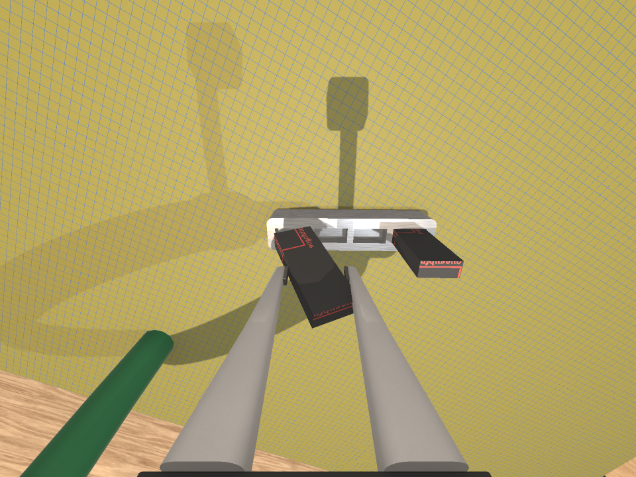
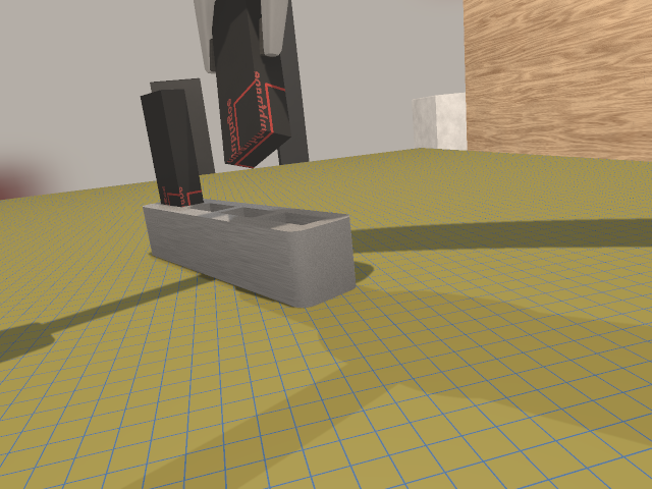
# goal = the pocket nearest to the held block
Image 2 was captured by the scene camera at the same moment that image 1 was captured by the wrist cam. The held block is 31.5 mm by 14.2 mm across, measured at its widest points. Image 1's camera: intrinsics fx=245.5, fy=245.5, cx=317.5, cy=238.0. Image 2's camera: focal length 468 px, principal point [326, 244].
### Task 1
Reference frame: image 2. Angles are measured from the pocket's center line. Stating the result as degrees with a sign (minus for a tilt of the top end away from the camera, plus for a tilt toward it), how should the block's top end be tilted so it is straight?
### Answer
+30°

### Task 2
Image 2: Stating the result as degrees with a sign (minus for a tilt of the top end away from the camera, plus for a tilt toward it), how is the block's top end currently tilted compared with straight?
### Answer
-30°

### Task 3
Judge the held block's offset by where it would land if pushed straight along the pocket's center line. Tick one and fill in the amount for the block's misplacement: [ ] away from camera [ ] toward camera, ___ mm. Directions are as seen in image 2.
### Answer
Toward camera, 3 mm

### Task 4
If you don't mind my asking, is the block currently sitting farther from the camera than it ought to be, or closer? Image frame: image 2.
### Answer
closer

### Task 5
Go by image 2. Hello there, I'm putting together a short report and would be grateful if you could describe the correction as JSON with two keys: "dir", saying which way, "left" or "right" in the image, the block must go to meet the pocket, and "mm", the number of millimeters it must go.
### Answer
{"dir": "right", "mm": 12}

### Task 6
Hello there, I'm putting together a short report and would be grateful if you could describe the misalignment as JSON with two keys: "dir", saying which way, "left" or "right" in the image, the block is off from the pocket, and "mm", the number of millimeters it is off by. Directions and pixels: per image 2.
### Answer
{"dir": "left", "mm": 12}

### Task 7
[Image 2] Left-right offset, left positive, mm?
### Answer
12 mm
